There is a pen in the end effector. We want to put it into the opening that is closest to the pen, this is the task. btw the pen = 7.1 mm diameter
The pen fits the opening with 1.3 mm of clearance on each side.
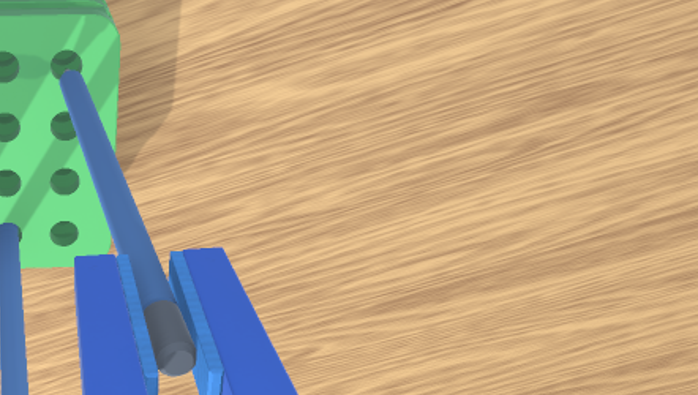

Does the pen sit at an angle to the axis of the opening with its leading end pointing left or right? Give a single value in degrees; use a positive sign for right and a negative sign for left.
-3
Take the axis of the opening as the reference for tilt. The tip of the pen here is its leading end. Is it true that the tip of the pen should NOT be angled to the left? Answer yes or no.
yes
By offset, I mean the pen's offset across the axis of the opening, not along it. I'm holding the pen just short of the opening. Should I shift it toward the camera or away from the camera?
I should shift it toward the camera.
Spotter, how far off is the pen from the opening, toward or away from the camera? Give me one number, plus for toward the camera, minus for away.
-1.0 mm
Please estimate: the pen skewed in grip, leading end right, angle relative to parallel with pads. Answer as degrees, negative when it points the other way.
-3
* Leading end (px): (66, 69)
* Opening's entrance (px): (66, 66)
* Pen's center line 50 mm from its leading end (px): (91, 134)
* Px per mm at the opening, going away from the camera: 3.3
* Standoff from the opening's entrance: 0.2 mm
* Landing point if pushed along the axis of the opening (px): (66, 69)
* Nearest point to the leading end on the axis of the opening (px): (66, 66)
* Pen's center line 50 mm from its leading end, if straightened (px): (81, 134)
